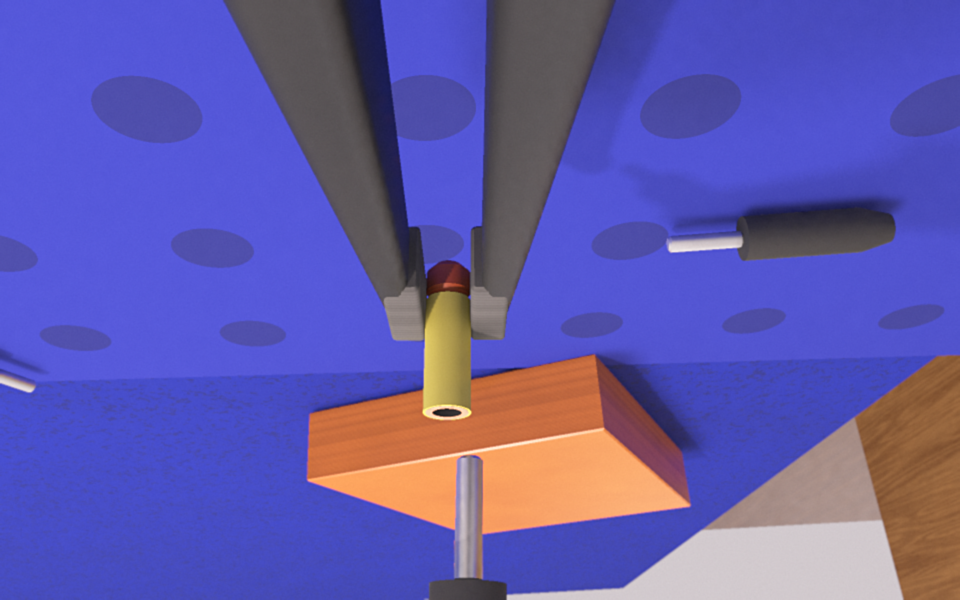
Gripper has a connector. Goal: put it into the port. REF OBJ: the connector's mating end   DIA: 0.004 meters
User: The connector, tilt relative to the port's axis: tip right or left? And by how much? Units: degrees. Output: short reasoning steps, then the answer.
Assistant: Tip at [469, 456]
10 mm back along its center line: [468, 525]
If it were straight, that would be at [470, 525]
The difference has a component of 1.1 px left
At about 6.92 px/mm, that's 1.1 / 6.92 = 0.2 mm
Its back end leans asin(0.2 / 10) = 1° that way, so its tip points right
Final answer: Right, 1 degree
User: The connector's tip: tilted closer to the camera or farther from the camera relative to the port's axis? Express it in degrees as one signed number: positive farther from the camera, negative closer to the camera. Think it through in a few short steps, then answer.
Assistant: If it were straight, the connector would be seen about 75° from end-on
It's seen about 76° from end-on
Its back end leans 76 - 75 = 1° farther from the camera, so its tip points closer to the camera
Final answer: -1
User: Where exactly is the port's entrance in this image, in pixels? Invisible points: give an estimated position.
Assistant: [447, 412]
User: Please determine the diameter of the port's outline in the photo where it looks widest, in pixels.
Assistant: 30 px
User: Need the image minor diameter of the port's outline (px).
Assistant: 9 px
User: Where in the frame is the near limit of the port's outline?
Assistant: [446, 407]
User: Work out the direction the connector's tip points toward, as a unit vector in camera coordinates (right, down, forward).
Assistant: [0.01, -0.91, 0.42]
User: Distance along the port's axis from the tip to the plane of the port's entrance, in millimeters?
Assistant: 7.2 mm
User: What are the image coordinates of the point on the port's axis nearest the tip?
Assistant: [446, 458]
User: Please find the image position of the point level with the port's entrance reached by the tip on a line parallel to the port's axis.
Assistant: [469, 410]
